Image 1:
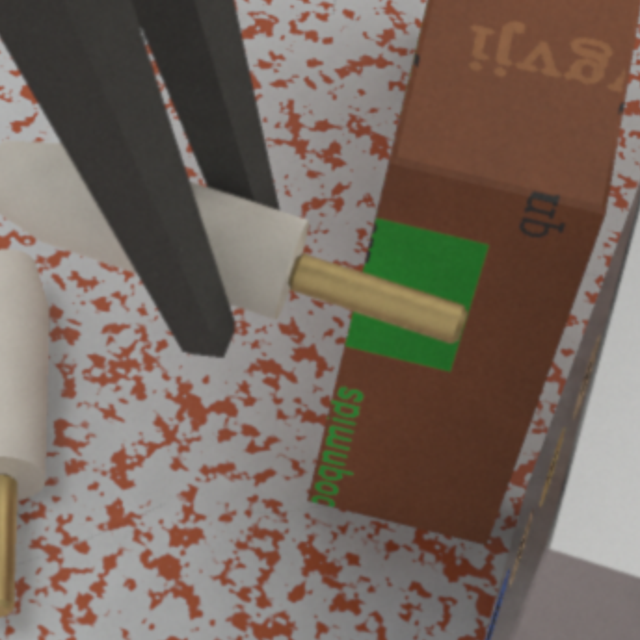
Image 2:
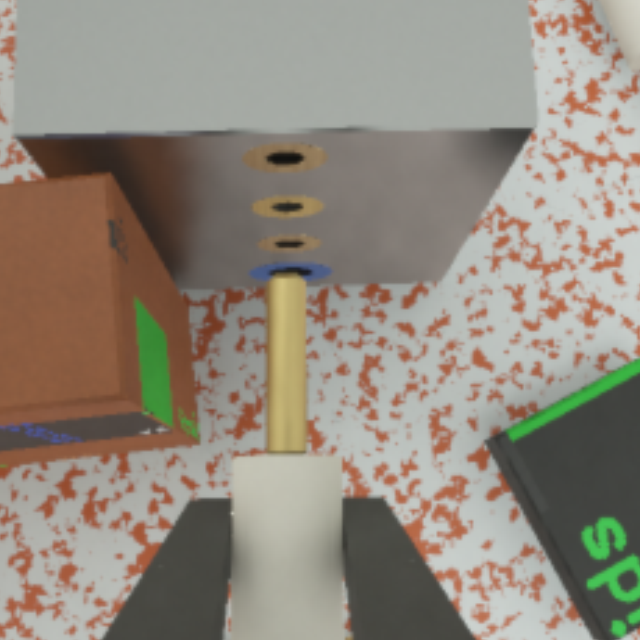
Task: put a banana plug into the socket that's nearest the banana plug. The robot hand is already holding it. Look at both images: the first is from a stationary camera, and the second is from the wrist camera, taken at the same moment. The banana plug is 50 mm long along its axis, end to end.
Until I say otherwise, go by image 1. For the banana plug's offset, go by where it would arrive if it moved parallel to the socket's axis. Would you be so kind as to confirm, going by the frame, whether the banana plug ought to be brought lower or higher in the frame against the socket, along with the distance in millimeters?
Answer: Lower, 1.2 mm
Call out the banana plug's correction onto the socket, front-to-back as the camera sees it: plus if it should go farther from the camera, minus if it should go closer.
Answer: +1.2 mm
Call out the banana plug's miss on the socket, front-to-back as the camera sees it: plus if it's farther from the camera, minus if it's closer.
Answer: -1.2 mm
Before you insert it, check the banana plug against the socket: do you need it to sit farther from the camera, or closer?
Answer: Farther
